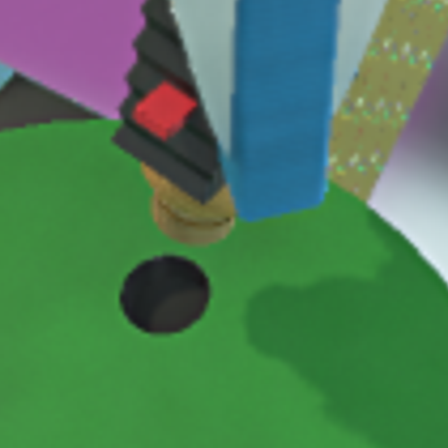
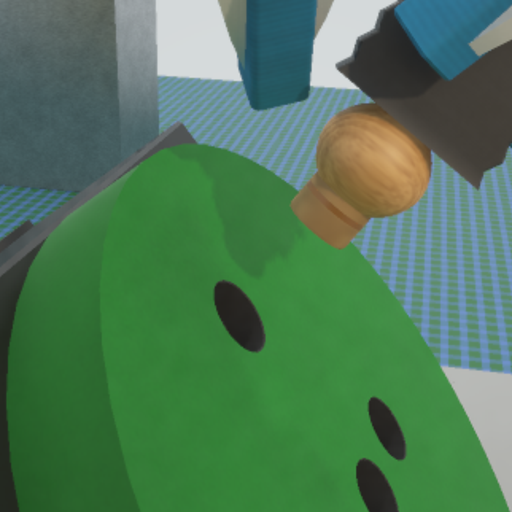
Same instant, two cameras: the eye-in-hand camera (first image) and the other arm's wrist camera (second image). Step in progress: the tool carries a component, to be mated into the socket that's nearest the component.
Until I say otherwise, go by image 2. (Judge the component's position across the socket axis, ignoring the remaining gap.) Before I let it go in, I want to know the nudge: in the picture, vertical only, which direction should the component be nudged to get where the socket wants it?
Down
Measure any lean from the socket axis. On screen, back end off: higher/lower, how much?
Higher, 17°
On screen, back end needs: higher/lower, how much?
Lower, 17°
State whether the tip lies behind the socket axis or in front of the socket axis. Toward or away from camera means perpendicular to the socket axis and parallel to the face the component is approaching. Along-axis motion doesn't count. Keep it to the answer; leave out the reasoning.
Behind
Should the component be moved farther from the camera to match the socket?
No
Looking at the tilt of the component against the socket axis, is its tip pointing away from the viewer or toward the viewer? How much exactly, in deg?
8° toward
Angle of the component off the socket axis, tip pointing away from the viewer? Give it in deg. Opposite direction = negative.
-8
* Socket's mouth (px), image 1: (165, 294)
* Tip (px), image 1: (192, 212)
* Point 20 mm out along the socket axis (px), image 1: (142, 218)
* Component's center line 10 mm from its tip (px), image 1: (207, 163)
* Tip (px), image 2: (316, 226)
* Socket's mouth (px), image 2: (240, 315)
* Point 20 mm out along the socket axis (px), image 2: (342, 254)
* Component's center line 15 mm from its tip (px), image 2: (381, 152)
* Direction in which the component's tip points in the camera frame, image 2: [-0.64, 0.73, 0.24]
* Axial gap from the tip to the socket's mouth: 17.9 mm
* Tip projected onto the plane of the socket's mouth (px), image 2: (227, 281)
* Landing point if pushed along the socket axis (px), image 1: (208, 280)
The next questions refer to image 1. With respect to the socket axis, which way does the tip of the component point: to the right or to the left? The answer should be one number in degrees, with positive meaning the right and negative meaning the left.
-19
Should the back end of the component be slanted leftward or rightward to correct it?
It should be slanted leftward.
